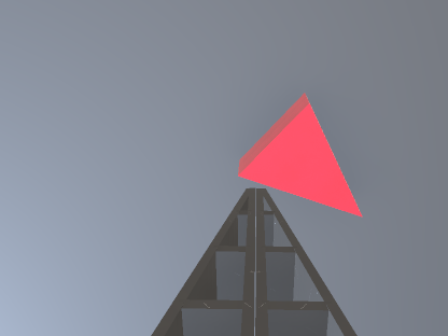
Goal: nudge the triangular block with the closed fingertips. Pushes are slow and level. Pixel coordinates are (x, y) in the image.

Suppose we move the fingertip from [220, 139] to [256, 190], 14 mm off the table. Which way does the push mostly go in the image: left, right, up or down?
down

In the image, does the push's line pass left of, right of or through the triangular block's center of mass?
Left of it

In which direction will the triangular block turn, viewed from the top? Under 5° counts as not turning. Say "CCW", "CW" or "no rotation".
CCW
